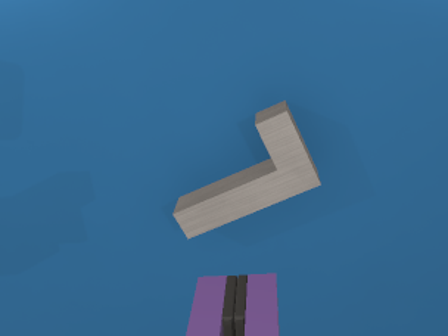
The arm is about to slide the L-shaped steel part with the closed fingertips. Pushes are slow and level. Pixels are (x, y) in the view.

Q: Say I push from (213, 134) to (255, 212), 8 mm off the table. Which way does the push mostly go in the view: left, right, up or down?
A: down

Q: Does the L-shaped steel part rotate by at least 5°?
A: Yes.
